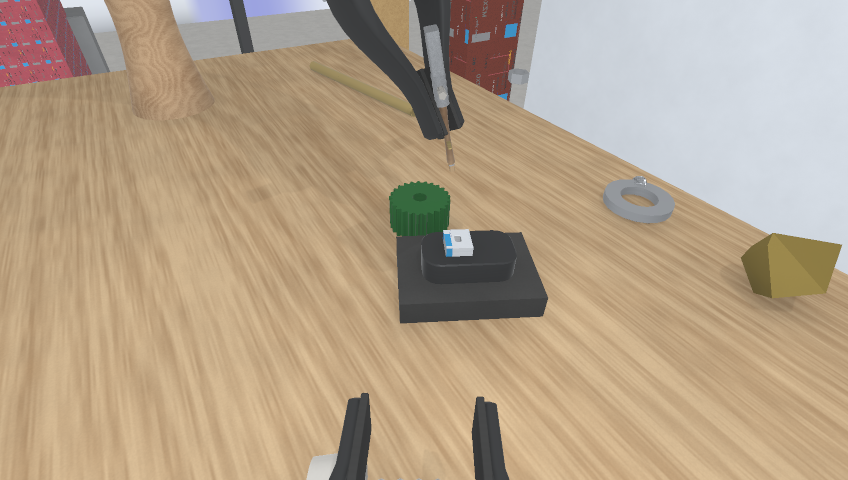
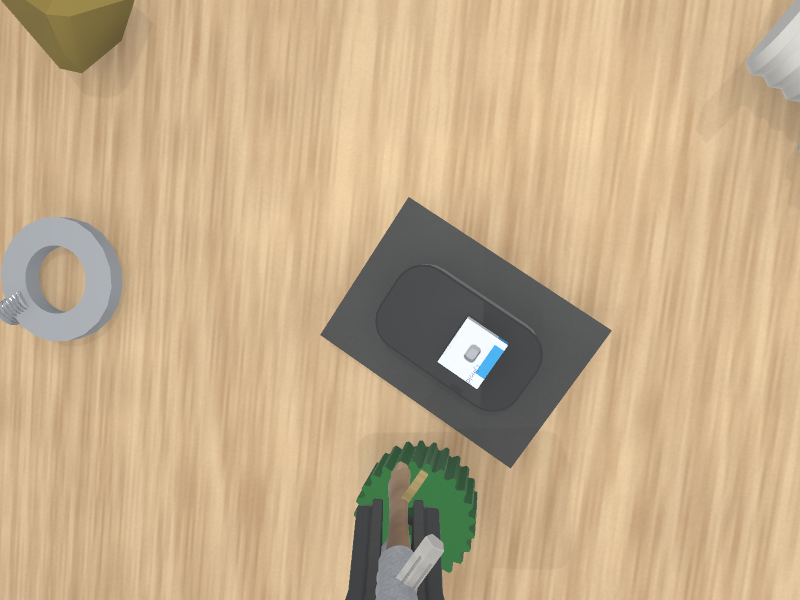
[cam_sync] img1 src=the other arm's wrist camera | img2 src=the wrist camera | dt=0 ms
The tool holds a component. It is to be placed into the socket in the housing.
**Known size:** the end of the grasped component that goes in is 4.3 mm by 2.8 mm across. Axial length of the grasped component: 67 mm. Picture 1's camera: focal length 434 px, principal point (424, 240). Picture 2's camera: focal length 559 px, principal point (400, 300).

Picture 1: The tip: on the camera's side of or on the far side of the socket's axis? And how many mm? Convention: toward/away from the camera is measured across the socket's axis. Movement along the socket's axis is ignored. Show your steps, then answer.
Tip at (452, 169), socket at (457, 238)
Gap along the axis ≈ 21.1 mm
Pushed straight in, it lands at (449, 204)
Its miss has a component of 33.7 px away from the camera
Scale that way ≈ 1.16 px/mm
Offset = 33.7 / 1.16 = 29.1 mm
Answer: far side, 29.1 mm
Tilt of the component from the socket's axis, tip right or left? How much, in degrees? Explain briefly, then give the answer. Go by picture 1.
Tip at (452, 169)
50 mm back along its center line: (437, 70)
If it were straight, that would be at (459, 68)
The difference has a component of 21.6 px left
At about 2.3 px/mm, that's 21.6 / 2.3 = 9.4 mm
Its back end leans asin(9.4 / 50) = 11° that way, so its tip points right
Answer: right, 11 deg
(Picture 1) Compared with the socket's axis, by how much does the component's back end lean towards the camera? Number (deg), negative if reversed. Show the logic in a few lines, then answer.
If it were straight, the component would be seen about 60° from end-on
It's seen about 59° from end-on
Its back end leans 60 - 59 = 1° towards the camera, so its tip points away from the camera
Answer: 1
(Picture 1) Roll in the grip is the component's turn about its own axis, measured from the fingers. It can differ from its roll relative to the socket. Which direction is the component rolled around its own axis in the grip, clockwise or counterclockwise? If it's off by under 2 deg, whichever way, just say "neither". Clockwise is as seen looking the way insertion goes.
clockwise
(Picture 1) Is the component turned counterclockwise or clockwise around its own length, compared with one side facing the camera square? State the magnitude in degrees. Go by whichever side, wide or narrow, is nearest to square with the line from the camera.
Unclear from this view: somewhere between 12 deg clockwise and 30 deg counterclockwise. I'd look again from closer, or from another side.
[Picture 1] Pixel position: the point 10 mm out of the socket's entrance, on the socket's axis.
(459, 222)
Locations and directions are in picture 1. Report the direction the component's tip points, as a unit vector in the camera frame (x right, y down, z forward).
[0.17, 0.76, 0.63]
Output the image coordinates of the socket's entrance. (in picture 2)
(472, 353)
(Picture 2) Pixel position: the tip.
(399, 470)
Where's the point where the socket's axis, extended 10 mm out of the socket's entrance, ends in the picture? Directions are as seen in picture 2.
(470, 360)
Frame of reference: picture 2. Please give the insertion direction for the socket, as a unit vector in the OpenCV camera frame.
[0.17, -0.07, 0.98]
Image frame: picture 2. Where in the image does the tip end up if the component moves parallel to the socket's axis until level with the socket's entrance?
(412, 441)
